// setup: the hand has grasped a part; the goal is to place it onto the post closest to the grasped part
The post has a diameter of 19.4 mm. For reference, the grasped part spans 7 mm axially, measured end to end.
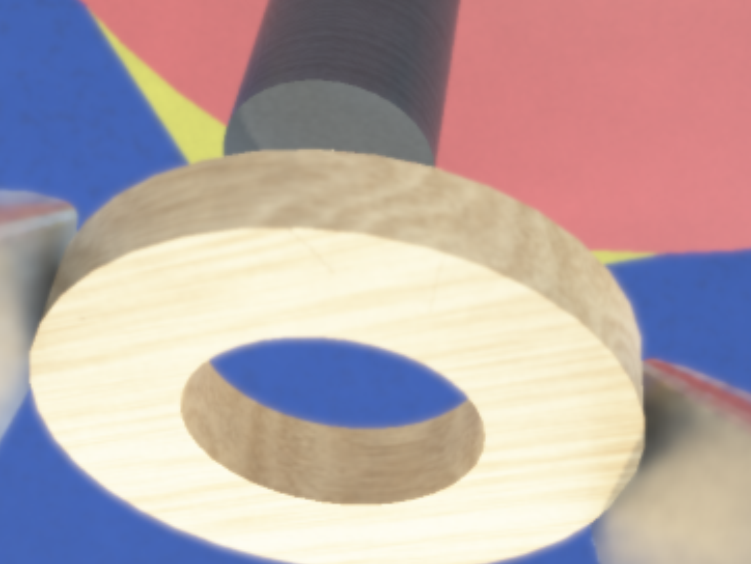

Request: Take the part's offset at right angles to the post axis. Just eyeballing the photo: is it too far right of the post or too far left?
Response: It's too far right.
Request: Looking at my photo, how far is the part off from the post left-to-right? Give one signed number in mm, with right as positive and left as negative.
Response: +4.5 mm
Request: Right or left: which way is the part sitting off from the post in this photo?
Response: right
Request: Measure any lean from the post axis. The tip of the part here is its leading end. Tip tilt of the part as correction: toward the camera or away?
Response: As correction, the tip should be tilted 4° away from the camera.
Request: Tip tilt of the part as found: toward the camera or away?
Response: As found, the tip is tilted 4° toward the camera.
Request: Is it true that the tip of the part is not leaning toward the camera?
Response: No
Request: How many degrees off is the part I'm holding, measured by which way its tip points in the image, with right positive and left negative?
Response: -2°
